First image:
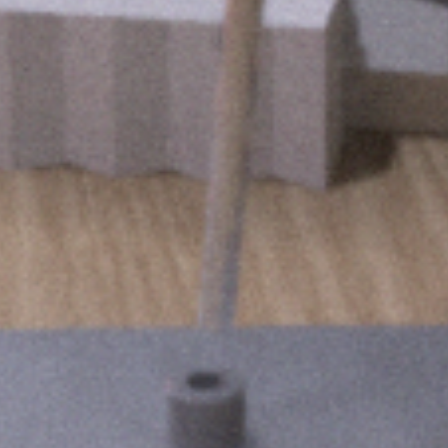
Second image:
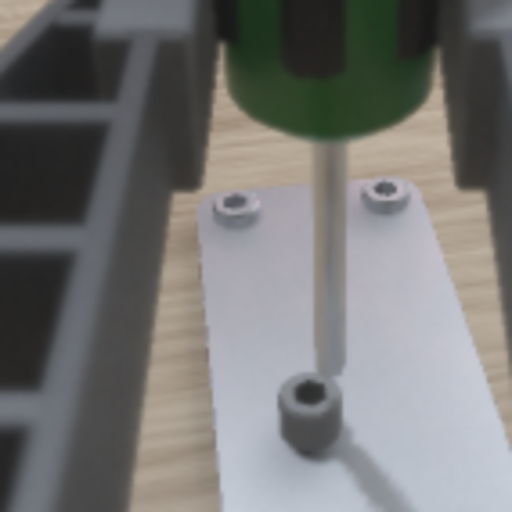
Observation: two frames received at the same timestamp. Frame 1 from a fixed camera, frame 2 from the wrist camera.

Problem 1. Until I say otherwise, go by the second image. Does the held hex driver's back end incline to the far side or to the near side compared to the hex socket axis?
Near side

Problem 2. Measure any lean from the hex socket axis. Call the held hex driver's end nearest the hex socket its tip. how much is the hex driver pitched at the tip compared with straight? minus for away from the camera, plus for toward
-5°

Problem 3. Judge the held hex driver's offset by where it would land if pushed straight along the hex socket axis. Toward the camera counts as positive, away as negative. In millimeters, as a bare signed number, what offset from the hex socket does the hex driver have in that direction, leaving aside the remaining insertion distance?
0.7

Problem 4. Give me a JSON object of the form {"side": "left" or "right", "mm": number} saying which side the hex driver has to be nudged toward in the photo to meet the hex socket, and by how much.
{"side": "left", "mm": 2.2}

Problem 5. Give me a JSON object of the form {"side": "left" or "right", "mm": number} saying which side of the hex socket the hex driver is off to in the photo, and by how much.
{"side": "right", "mm": 2.2}
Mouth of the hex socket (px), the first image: (206, 381)
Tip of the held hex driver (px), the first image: (215, 327)
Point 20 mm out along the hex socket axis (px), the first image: (204, 173)
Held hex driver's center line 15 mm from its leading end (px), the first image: (229, 172)
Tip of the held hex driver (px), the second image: (330, 368)
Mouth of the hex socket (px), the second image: (310, 392)
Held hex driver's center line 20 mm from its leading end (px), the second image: (329, 231)
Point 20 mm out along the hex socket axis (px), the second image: (309, 249)
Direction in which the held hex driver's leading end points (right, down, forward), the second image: [0.00, 0.84, 0.54]
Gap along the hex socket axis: 4.3 mm
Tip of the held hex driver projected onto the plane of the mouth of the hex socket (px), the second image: (330, 397)
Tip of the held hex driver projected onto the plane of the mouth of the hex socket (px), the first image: (216, 371)

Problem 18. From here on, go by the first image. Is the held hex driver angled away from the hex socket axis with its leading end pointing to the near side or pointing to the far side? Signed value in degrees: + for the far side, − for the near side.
1
